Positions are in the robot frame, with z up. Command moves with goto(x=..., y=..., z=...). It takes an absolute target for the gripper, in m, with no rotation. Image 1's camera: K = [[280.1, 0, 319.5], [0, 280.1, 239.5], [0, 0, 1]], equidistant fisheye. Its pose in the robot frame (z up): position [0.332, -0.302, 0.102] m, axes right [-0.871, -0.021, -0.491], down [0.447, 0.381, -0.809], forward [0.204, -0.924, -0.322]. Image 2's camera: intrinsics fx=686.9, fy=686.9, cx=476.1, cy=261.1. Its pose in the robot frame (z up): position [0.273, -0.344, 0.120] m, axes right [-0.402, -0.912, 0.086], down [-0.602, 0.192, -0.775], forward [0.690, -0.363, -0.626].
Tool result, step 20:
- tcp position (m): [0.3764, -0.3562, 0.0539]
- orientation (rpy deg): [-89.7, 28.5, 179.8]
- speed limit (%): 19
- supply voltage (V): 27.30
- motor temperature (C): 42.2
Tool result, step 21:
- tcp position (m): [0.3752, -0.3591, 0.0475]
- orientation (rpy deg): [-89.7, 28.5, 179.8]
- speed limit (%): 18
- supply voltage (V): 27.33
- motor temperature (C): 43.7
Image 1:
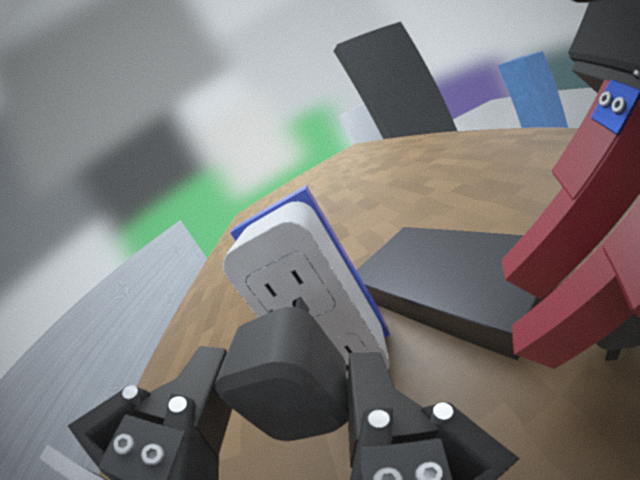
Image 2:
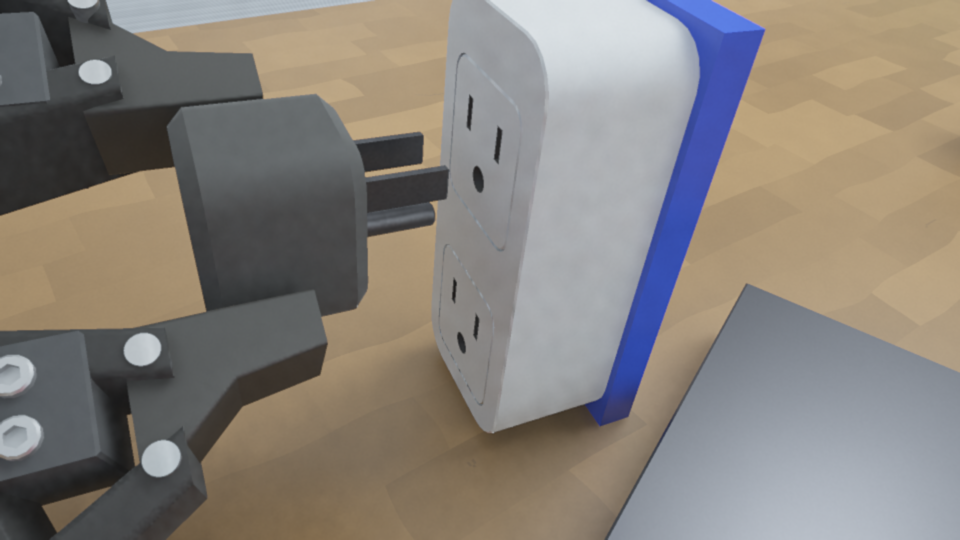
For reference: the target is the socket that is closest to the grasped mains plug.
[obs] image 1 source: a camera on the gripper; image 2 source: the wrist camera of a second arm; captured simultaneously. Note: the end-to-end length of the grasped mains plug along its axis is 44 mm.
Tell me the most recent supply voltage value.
27.33 V
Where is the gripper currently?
[0.3752, -0.3591, 0.0475]
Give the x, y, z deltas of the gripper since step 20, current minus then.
[-0.0012, -0.0029, -0.0064]
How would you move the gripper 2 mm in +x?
goto(x=0.3772, y=-0.3591, z=0.0475)
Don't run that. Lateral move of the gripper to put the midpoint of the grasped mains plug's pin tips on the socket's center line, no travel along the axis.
goto(x=0.3751, y=-0.3591, z=0.0537)
